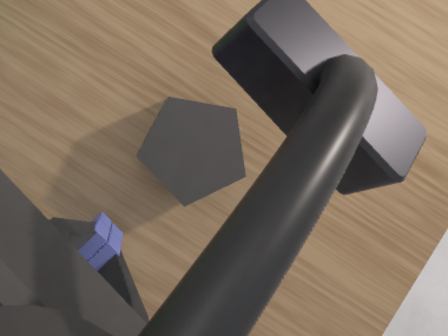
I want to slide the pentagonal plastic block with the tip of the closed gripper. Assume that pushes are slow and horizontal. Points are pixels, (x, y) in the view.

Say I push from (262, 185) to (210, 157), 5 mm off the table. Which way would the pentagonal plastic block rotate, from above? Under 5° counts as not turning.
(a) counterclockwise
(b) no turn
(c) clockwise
b
